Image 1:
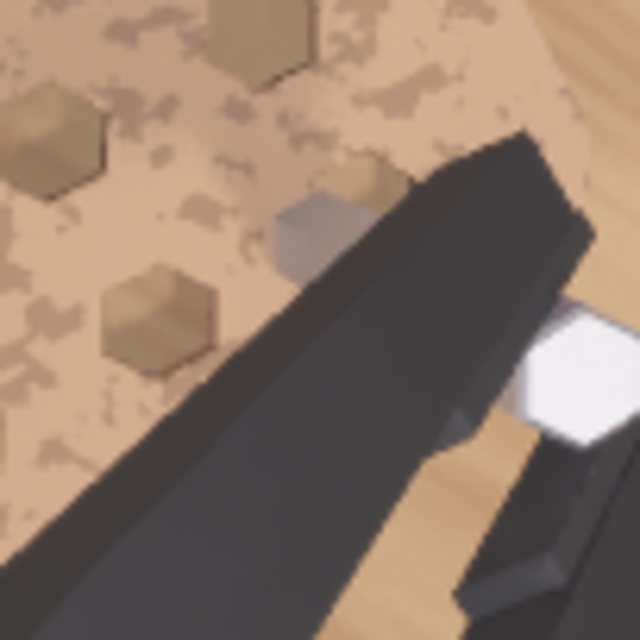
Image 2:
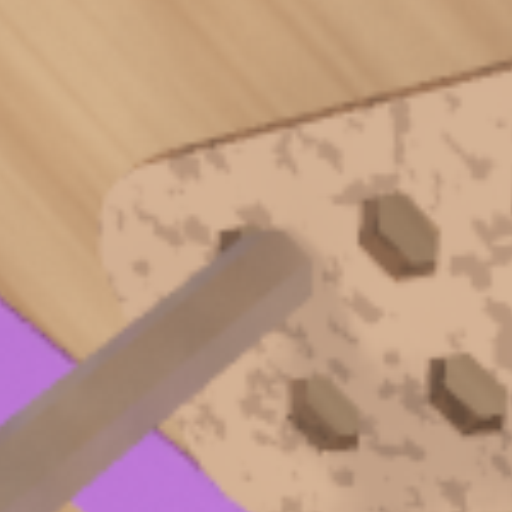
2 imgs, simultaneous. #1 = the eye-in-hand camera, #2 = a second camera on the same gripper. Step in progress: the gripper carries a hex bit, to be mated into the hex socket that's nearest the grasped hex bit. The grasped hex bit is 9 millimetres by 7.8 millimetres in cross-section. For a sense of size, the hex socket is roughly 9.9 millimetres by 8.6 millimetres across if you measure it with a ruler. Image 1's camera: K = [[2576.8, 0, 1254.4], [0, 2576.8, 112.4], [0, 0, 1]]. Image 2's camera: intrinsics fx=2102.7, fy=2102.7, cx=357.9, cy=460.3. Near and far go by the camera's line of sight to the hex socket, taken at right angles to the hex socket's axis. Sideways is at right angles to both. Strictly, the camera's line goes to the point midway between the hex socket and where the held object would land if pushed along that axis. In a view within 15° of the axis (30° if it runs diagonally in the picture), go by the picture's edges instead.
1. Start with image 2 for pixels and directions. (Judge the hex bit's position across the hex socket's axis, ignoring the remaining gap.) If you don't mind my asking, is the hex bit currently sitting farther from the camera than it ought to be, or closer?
closer
